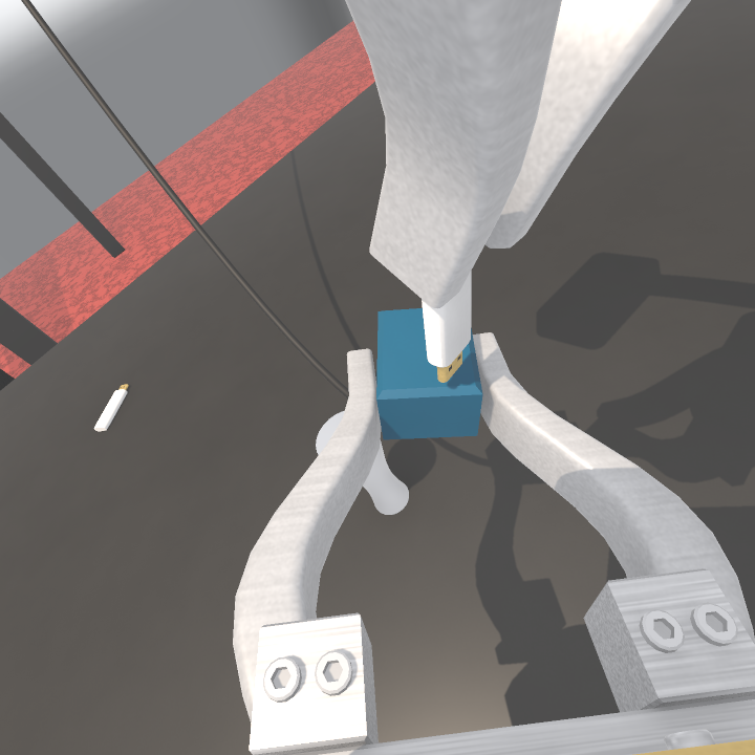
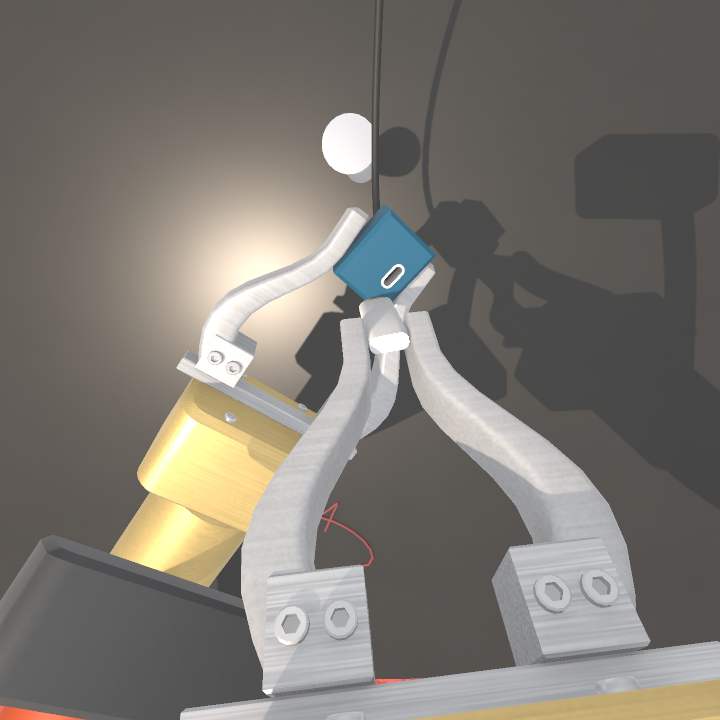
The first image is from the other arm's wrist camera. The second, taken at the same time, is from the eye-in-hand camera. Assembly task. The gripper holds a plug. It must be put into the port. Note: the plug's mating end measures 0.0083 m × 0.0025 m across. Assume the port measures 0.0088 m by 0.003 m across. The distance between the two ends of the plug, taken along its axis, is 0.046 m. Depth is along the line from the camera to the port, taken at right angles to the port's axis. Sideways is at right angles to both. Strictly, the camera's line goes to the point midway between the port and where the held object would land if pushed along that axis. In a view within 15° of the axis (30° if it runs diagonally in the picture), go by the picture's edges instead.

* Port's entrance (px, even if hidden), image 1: (445, 347)
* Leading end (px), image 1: (450, 370)
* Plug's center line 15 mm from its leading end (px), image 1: (448, 321)
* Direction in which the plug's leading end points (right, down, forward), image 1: [0.15, 0.66, 0.74]
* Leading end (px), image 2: (373, 301)
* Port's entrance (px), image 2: (392, 276)
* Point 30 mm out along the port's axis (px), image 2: (407, 300)
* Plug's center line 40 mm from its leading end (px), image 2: (386, 335)
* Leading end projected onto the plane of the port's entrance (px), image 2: (372, 298)
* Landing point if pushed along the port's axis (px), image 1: (450, 382)
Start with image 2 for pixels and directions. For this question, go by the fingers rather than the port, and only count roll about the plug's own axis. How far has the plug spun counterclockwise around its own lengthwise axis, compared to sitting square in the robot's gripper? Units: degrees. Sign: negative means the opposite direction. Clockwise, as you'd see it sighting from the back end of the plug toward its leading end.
+5
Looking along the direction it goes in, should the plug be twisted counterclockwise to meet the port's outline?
Yes.
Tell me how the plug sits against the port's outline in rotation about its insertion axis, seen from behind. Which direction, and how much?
Clockwise, 37 degrees
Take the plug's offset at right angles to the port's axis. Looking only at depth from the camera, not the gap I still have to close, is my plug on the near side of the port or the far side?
It's on the far side.
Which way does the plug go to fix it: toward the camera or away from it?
Toward the camera, 4 mm.
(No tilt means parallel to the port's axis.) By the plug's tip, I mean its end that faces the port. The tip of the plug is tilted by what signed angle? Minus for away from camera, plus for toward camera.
-3°
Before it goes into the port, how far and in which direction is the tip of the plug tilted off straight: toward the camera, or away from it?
3° away from the camera
